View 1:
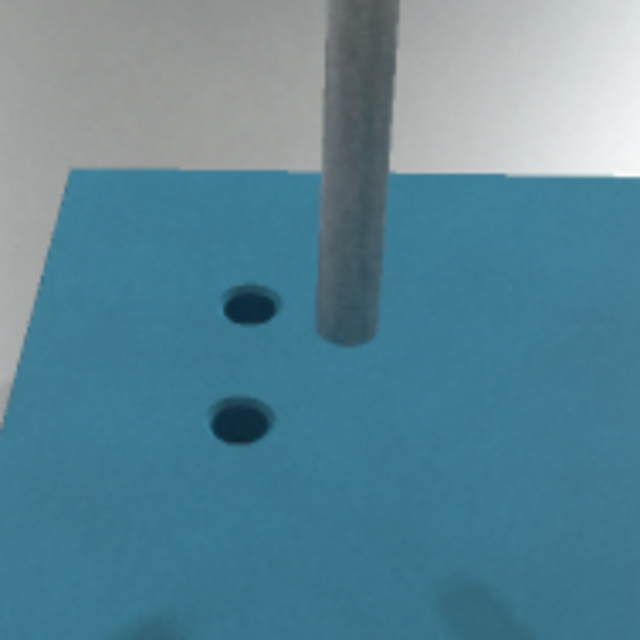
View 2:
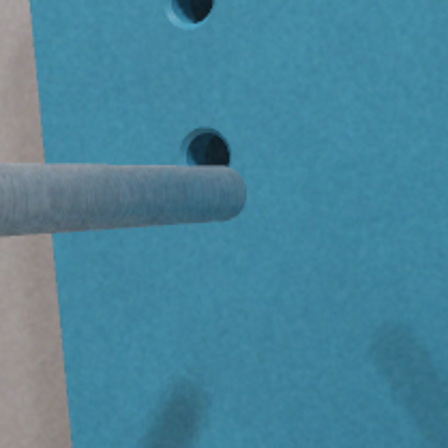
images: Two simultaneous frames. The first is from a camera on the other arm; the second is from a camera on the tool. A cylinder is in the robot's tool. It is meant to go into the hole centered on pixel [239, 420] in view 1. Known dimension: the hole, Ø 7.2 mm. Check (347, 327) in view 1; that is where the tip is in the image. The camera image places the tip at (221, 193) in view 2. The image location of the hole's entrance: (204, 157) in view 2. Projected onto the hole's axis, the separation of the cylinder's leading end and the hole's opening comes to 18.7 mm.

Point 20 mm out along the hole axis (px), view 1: (236, 287)
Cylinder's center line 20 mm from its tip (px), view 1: (355, 168)
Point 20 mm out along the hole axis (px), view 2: (128, 162)
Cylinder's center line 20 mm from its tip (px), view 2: (135, 196)
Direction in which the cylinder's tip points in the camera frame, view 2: [0.52, 0.00, 0.85]
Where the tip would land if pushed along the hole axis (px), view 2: (286, 185)
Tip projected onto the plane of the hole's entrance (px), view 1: (342, 452)
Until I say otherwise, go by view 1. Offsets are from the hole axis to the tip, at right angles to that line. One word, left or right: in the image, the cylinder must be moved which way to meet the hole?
left
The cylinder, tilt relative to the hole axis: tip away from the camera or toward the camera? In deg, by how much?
Toward, 3°
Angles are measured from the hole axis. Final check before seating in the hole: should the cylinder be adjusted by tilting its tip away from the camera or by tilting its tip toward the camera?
It should be adjusted by tilting its tip 3° away from the camera.
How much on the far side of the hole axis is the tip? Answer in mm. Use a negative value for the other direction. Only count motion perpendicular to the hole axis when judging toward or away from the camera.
-5.5
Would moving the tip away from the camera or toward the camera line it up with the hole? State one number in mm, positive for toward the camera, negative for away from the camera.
-5.5
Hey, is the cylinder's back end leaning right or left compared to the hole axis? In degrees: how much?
Right, 1°
